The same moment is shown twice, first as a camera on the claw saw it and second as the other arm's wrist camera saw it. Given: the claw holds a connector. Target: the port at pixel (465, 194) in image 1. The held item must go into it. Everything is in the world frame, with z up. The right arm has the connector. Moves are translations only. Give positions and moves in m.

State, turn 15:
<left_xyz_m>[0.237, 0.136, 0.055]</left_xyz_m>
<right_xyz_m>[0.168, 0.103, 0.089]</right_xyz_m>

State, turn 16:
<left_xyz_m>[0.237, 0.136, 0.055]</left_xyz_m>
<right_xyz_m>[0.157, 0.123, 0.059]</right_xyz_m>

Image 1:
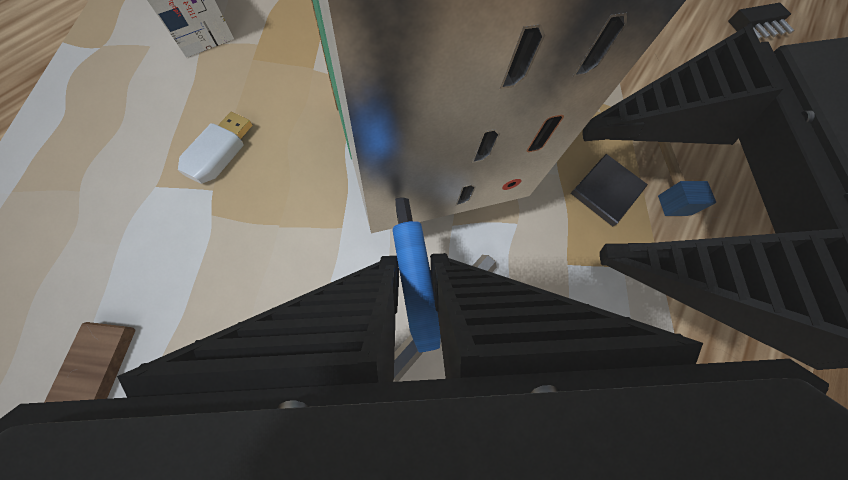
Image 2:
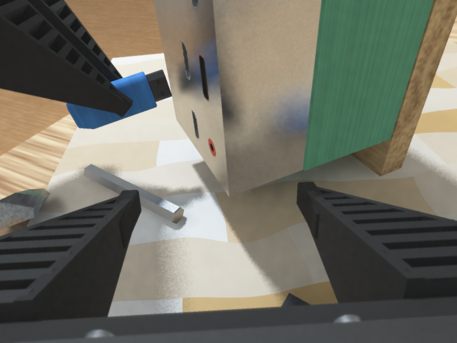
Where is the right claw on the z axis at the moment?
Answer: 0.059
